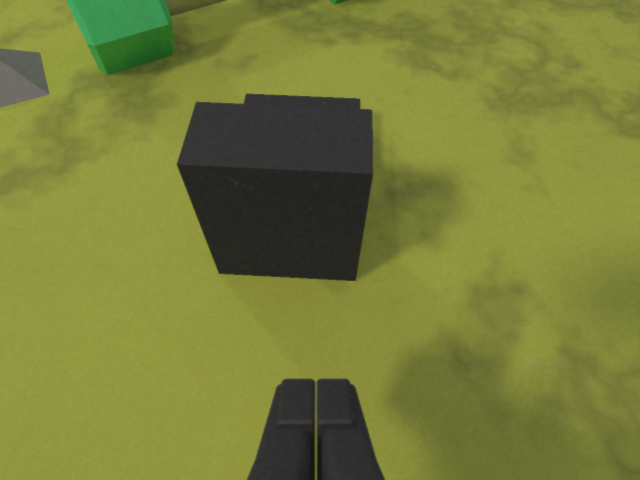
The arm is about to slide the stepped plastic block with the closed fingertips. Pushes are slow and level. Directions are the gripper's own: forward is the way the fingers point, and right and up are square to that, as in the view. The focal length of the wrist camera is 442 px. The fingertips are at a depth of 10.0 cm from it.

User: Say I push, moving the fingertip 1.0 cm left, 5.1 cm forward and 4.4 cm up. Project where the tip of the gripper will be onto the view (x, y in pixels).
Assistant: (284, 185)

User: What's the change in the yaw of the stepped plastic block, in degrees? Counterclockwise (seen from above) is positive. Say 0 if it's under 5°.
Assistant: 0

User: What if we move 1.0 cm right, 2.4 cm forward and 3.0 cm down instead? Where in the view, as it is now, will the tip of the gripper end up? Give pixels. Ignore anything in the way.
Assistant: (348, 445)

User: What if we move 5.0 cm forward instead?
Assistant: (315, 316)

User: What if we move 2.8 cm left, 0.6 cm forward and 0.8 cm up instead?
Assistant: (196, 370)
